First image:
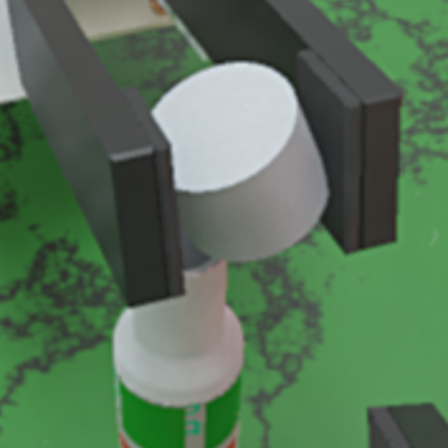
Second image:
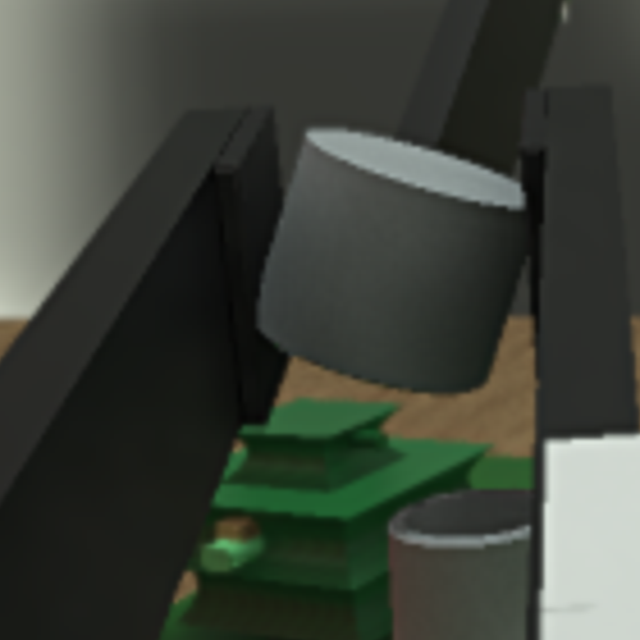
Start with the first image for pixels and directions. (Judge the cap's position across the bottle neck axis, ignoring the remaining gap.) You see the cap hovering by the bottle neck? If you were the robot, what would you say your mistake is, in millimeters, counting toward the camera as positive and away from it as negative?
+3.4 mm
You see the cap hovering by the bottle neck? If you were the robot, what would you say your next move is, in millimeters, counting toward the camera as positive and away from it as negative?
-3.4 mm
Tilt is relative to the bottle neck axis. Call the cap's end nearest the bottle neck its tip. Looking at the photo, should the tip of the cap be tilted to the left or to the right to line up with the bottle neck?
To the left.
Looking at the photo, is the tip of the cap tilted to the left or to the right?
To the right.
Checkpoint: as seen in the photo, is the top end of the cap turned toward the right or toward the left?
left
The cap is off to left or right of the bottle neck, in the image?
Right
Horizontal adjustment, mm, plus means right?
-10.8 mm
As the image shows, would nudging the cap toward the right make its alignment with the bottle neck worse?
Yes
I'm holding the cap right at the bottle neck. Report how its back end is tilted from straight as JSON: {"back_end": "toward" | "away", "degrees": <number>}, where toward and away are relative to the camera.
{"back_end": "toward", "degrees": 5}
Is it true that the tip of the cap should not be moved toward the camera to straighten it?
No
